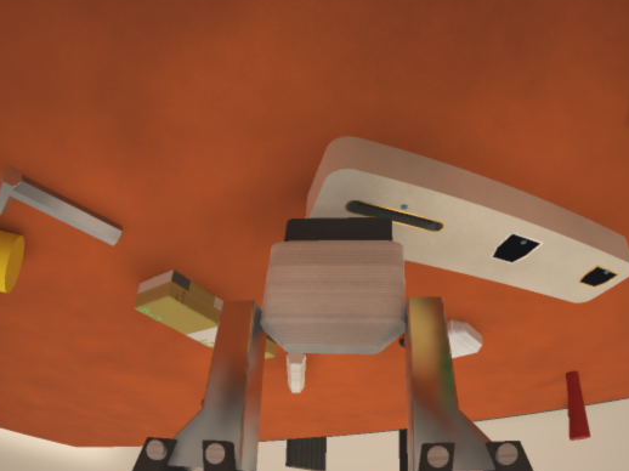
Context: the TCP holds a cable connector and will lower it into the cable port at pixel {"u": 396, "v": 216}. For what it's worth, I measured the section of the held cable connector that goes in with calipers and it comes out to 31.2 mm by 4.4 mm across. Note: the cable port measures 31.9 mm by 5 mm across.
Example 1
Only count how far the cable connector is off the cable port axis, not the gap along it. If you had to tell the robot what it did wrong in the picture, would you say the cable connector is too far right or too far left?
I'd say it's too far left.

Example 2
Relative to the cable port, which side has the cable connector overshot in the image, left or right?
Left

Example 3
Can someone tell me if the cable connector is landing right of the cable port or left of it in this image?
It's landing left of it.

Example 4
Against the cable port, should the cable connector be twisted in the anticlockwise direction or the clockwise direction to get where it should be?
clockwise

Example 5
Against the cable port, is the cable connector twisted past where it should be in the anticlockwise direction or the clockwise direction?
anticlockwise

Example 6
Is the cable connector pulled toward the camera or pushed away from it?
pulled

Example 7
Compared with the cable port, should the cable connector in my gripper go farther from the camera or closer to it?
It should go farther from the camera.

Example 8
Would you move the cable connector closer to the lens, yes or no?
No
